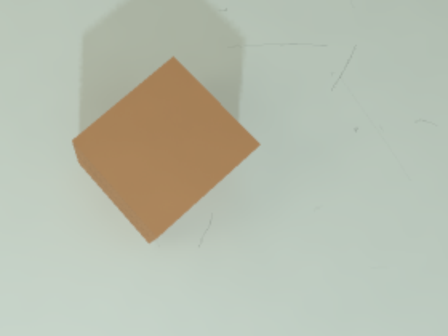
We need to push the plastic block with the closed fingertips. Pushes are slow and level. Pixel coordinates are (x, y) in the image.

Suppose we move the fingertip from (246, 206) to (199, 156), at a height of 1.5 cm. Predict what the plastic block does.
It slides, and turns counterclockwise by about 30° (seen from above).
